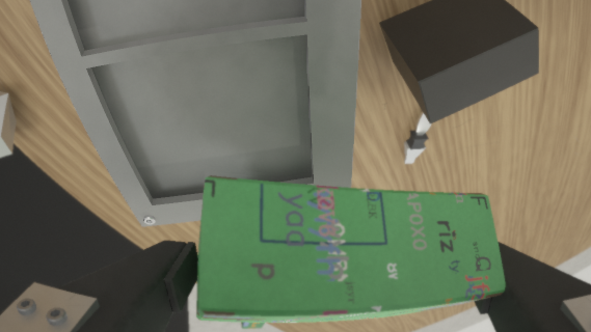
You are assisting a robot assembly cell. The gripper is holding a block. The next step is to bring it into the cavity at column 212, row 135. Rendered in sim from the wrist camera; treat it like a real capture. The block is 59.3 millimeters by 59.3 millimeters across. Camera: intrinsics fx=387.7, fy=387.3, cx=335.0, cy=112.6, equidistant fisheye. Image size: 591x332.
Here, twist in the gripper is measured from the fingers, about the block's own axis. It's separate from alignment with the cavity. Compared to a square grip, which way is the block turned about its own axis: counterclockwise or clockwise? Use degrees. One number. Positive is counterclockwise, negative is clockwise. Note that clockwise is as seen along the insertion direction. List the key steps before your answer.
Across its leading end, its midline runs from [204, 220] to [417, 229]
Square in the fingers, that would run from [209, 230] to [430, 219]
So it's rolled about 20° clockwise
=> -20
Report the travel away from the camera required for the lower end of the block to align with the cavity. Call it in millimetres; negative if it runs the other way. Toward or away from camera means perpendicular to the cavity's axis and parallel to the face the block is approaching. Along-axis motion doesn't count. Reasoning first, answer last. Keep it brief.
Leading end at [319, 228], cavity at [212, 135]
Gap along the axis ≈ 36.4 mm
Pushed straight in, it lands at [297, 131]
Its miss has a component of 4.0 px away from the camera
Scale that way ≈ 2.35 px/mm
Offset = 4.0 / 2.35 = 1.7 mm
=> -1.7
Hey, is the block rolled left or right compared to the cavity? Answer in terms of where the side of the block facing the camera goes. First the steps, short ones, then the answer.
Across its leading end, its midline runs from [204, 220] to [417, 229]
Matched to the cavity, that would run from [208, 229] to [429, 220]
So it's rolled about 17° right
=> right
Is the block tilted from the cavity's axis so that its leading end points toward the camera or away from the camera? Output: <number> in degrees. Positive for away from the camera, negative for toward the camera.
-18
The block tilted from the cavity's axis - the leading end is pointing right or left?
right
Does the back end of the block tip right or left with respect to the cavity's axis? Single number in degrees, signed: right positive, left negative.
-7
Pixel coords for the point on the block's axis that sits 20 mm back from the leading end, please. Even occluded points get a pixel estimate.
[324, 306]
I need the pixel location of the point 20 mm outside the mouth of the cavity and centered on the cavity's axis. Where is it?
[212, 185]
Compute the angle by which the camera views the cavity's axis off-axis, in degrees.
43°
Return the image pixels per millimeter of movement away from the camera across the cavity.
2.4
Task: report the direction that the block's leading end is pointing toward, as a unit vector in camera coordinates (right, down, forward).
[-0.06, -0.85, 0.52]
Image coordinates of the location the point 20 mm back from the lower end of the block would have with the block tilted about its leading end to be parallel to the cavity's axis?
[337, 299]
